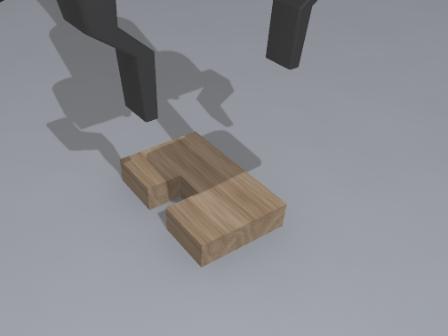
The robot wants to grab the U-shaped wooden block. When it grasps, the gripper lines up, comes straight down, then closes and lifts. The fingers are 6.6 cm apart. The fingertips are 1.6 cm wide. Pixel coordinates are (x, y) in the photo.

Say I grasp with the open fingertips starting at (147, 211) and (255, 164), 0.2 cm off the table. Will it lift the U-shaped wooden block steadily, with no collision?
Yes
